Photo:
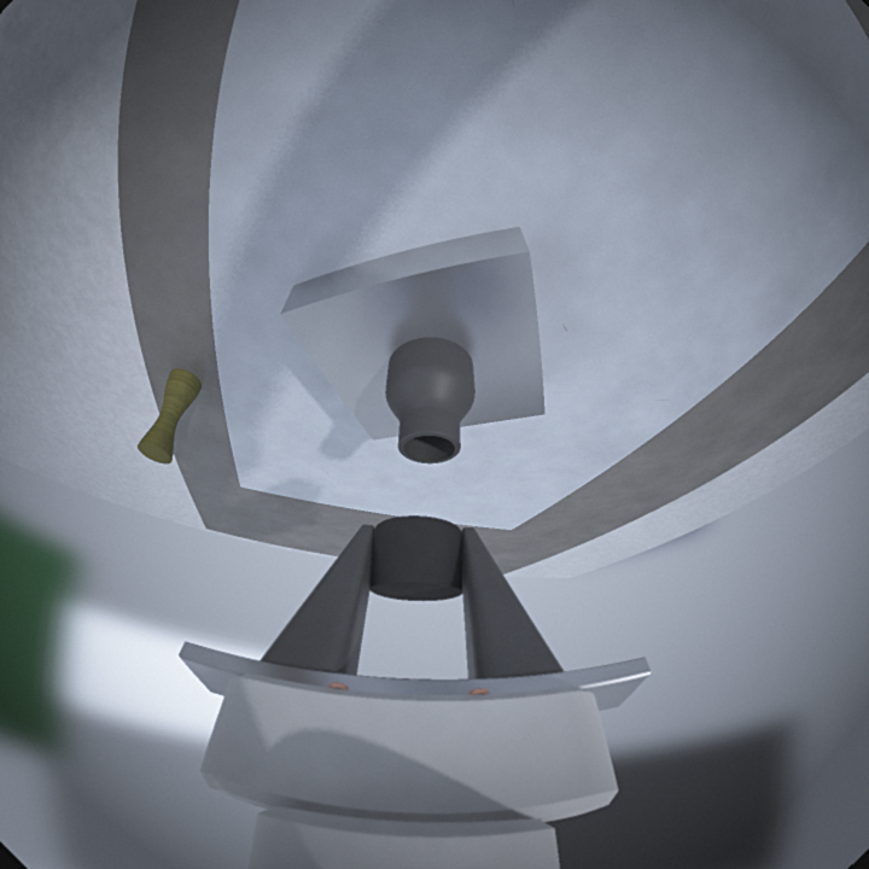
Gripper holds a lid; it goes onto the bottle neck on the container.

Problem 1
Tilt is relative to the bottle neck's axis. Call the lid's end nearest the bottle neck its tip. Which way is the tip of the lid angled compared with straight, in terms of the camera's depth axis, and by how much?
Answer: Away from the camera, 3°

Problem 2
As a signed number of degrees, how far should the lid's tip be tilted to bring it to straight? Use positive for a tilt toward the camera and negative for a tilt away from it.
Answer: +3°

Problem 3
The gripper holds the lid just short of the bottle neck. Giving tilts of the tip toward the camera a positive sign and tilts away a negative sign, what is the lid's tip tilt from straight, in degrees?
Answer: -3°

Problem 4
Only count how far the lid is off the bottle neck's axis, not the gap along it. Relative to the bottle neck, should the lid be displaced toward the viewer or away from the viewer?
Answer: Away from the viewer

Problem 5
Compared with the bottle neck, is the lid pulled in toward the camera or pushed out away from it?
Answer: Pulled in

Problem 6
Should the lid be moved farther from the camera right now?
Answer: Yes

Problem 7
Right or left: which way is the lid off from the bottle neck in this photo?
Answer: It's off to the left.

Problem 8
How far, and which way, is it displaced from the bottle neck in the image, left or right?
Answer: 4 mm left

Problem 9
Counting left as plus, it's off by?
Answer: 4 mm
